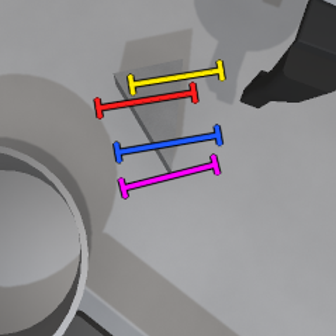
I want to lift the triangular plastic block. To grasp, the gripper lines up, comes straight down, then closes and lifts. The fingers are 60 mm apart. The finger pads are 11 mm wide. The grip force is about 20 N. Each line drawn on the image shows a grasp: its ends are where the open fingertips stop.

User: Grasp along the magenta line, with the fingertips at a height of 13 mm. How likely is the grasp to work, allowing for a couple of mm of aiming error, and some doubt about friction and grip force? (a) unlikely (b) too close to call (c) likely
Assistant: c
